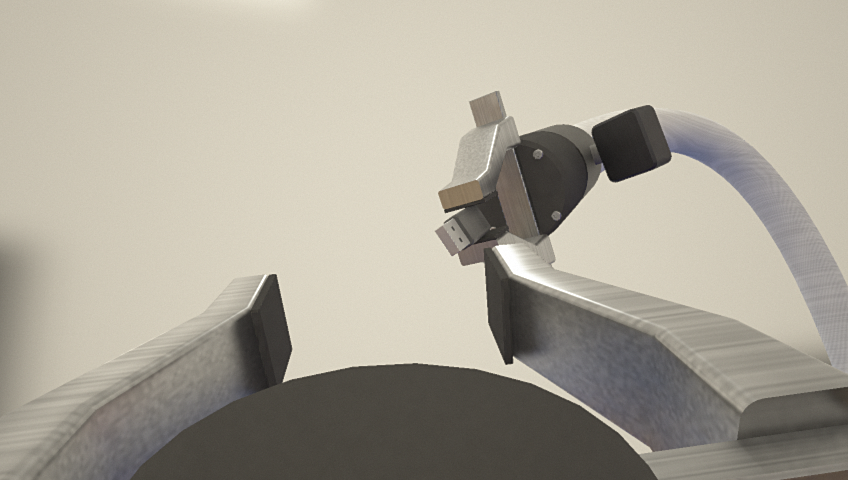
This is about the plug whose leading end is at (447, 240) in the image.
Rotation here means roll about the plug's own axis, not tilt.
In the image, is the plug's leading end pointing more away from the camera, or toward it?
toward

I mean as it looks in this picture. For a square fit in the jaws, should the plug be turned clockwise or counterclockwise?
clockwise

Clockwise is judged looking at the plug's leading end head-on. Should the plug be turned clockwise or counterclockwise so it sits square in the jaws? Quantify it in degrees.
clockwise, 17.5°
